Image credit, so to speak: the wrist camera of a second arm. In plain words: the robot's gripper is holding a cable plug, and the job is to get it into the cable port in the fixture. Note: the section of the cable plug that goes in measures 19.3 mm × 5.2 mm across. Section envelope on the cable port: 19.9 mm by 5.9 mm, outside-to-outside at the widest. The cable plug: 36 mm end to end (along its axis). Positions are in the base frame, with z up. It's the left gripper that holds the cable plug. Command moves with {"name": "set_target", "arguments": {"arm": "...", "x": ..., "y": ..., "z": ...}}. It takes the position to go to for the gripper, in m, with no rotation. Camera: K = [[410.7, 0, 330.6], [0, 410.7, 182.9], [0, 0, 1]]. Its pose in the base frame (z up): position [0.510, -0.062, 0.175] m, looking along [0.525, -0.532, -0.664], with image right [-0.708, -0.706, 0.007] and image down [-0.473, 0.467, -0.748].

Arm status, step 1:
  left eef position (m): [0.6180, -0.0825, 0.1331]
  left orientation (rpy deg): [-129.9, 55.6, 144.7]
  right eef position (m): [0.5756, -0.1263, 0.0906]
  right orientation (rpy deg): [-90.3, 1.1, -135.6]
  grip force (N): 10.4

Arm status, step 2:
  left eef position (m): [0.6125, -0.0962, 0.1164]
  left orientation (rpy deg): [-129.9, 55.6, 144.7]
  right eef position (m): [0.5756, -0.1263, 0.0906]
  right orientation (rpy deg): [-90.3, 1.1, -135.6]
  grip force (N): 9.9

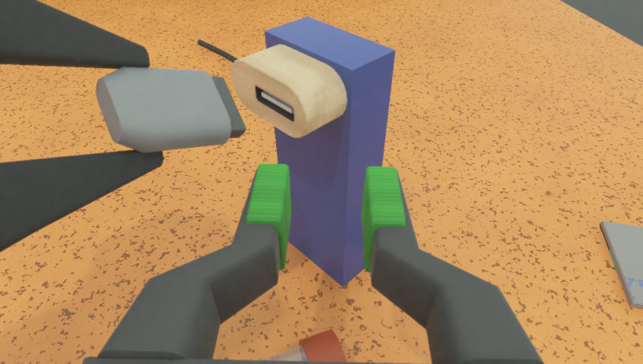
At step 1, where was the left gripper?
[0.6180, -0.0825, 0.1331]
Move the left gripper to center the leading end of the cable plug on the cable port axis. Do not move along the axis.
{"name": "set_target", "arguments": {"arm": "left", "x": 0.6104, "y": -0.0962, "z": 0.1125}}
